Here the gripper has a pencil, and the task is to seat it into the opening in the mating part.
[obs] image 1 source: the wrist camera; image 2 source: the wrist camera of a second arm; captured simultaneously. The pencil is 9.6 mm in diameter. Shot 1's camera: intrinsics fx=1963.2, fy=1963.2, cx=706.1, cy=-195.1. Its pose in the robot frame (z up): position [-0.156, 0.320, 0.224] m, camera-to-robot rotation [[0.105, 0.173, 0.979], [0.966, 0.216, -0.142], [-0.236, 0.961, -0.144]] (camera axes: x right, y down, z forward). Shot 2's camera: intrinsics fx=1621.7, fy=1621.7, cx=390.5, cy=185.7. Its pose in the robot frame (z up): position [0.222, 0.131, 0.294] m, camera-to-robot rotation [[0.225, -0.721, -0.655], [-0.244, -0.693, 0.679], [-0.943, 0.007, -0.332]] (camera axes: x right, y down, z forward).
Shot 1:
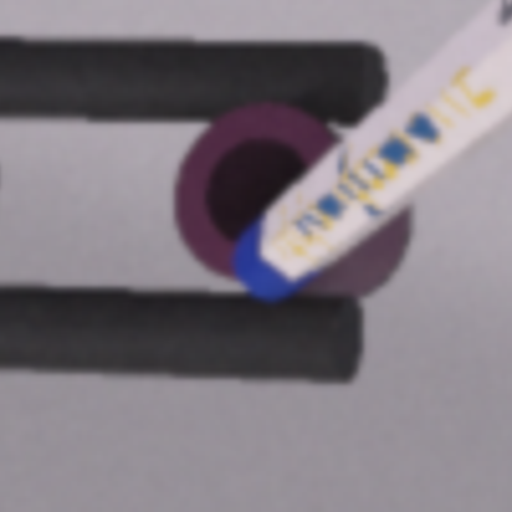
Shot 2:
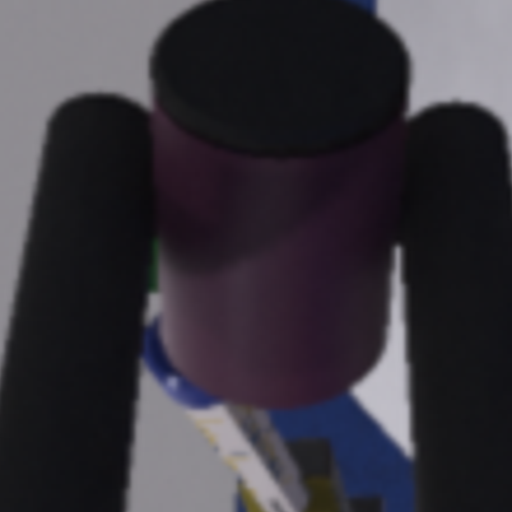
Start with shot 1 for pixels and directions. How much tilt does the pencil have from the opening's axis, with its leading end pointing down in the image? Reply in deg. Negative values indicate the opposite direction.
15
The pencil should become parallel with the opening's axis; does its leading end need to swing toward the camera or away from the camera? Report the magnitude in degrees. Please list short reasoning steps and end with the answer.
Leading end at (270,261)
50 mm back along its center line: (374,174)
If it were straight, that would be at (104,204)
The difference has a component of 209.0 px toward the camera
At about 9.11 px/mm, that's 209.0 / 9.11 = 22.9 mm
Its rear end leans asin(22.9 / 50) = 27° that way, so its leading end points away from the camera
Answer: Toward, 27°
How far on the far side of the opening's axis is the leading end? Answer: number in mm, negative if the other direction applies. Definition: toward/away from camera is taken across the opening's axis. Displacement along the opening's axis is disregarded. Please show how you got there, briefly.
Shot 1: leading end at (270,261), opening at (258,191)
Shot 2: leading end at (184,343), opening at (275,323)
Let g be the gap along the axis, d the offset away from shot 1's camera, and s the offset downward in shot 1
s ≈ 7.5 mm
In shot 1 it looks -5.1 mm out along the axis: 0.37 g + 0.93 d - 0.03 s = -5.1
In shot 2 it looks 2.4 mm out along the axis: 0.7 g + 0.68 d + 0.22 s = 2.4
Solving: g = 10.0 mm, d = -9.2 mm
Answer: -9.2
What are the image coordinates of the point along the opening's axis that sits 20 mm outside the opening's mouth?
(202,167)
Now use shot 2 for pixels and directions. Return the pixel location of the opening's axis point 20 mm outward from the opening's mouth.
(273,449)
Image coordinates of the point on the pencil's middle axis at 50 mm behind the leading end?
(235,421)
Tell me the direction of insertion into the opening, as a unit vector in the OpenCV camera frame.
[0.06, -0.76, -0.65]
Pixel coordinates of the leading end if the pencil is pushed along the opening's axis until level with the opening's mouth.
(182,278)
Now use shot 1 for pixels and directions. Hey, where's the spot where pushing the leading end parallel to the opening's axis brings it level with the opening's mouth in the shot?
(296,269)
